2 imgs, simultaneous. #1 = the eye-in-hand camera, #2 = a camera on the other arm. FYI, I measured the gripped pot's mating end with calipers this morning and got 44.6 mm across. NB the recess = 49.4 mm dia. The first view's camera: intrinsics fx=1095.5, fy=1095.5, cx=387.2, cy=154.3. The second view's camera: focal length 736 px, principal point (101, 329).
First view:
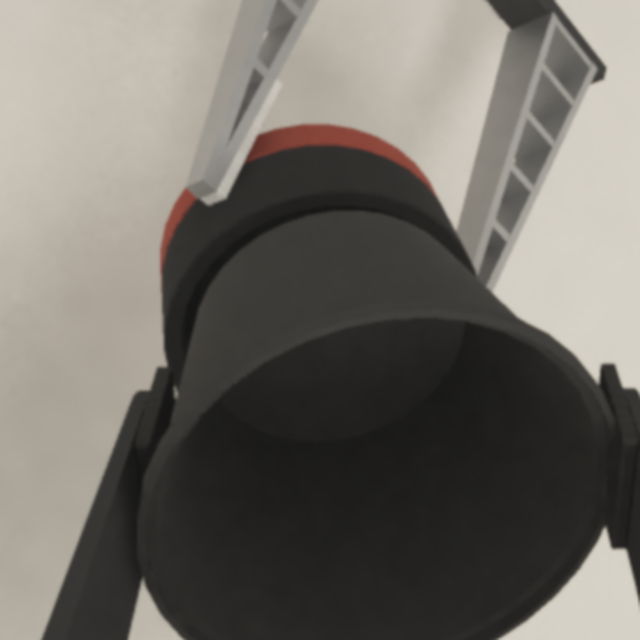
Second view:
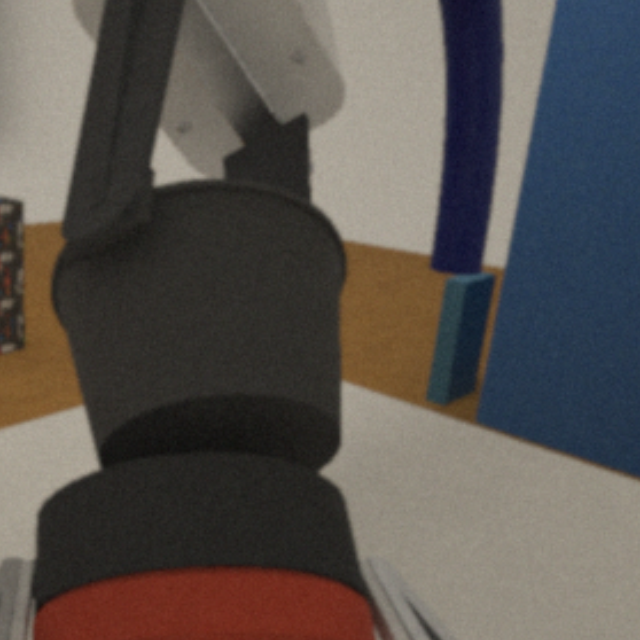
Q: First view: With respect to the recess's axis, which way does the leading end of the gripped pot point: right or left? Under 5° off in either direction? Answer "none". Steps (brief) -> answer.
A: Leading end at (335, 332)
30 mm back along its center line: (373, 461)
If it were straight, that would be at (371, 460)
The difference has a component of 1.5 px right
At about 7.41 px/mm, that's 1.5 / 7.41 = 0.2 mm
Its rear end leans asin(0.2 / 30) = 0° that way
Final answer: none

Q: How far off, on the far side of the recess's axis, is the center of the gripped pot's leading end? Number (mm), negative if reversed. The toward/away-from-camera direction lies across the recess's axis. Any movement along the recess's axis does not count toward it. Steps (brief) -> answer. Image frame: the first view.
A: The first view: leading end at (335, 332), recess at (327, 332)
The second view: leading end at (218, 455), recess at (188, 519)
Let g be the gap along the axis, d the offset away from the first view's camera, and s the offset to the right in the first view
s ≈ 1.2 mm
In the first view it looks 0.3 mm out along the axis: 0.59 g + 0.81 d = 0.3
In the second view it looks 11.1 mm out along the axis: 0.93 g - 0.12 d + 0.34 s = 11.1
Solving: g = 10.6 mm, d = -7.3 mm
Final answer: -7.3

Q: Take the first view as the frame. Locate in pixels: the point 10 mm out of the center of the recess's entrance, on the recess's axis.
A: (337, 368)

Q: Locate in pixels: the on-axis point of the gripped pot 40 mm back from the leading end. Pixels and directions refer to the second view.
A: (196, 286)

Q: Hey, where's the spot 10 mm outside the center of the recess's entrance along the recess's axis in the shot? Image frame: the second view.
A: (184, 468)

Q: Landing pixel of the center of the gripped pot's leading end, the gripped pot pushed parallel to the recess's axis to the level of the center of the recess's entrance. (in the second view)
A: (224, 510)

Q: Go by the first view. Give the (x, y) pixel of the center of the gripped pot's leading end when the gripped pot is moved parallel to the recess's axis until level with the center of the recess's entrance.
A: (324, 296)
